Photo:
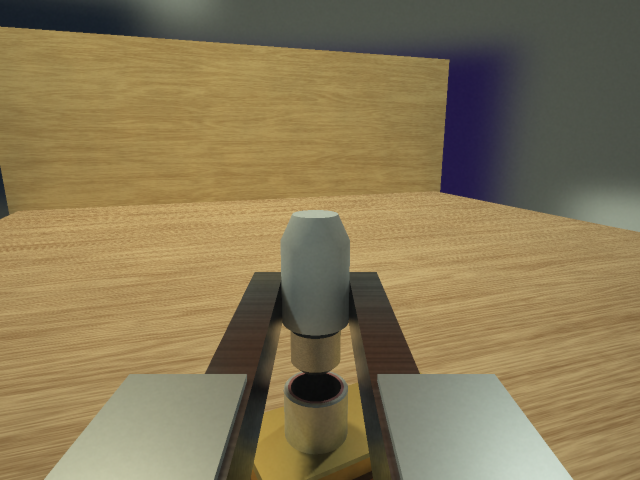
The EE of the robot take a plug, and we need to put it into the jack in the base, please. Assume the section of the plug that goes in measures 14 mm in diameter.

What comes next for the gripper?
It's lined up and straight, so push it straight in.
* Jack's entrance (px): (315, 386)
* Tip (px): (315, 365)
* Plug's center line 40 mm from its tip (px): (315, 227)
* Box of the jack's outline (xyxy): [290, 372, 340, 401]
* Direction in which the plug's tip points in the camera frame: [0.00, 0.97, 0.24]
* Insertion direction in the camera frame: [0.00, 0.97, 0.24]
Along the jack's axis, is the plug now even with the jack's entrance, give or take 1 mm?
No
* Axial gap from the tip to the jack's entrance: 6.6 mm
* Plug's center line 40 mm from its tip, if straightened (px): (315, 227)
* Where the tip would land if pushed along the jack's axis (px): (315, 386)
